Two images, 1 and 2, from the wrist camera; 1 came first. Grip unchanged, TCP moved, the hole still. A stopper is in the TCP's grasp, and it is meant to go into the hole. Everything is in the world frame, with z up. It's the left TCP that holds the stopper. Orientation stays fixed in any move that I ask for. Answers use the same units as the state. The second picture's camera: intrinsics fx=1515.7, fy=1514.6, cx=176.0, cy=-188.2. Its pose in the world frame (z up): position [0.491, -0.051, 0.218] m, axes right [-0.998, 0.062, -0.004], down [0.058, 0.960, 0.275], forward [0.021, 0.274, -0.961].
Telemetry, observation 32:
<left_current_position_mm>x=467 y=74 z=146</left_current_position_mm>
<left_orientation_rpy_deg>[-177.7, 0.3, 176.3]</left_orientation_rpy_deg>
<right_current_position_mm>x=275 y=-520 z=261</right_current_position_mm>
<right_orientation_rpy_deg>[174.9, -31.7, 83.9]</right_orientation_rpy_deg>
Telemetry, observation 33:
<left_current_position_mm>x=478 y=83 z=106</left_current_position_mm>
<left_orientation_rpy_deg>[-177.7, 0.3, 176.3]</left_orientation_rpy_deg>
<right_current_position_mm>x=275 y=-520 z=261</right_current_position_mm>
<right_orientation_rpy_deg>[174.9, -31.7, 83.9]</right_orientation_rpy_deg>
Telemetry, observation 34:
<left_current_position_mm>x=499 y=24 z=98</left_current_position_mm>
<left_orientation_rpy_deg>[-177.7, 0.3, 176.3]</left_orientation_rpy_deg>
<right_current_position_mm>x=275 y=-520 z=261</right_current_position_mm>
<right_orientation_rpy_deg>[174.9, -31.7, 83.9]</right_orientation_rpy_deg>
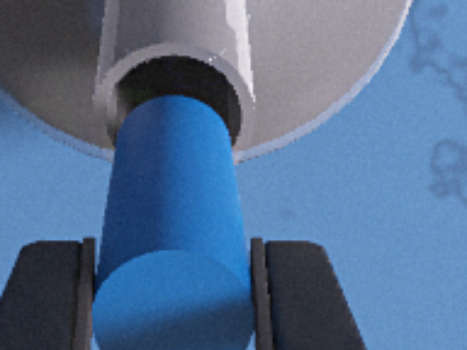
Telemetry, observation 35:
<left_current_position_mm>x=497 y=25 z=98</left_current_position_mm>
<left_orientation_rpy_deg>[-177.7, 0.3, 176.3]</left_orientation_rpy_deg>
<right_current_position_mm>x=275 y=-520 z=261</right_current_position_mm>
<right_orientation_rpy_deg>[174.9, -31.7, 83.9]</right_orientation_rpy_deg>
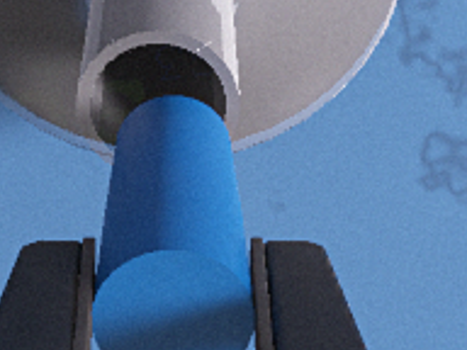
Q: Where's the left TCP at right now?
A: x=497 y=25 z=98
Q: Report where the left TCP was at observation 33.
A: x=478 y=83 z=106
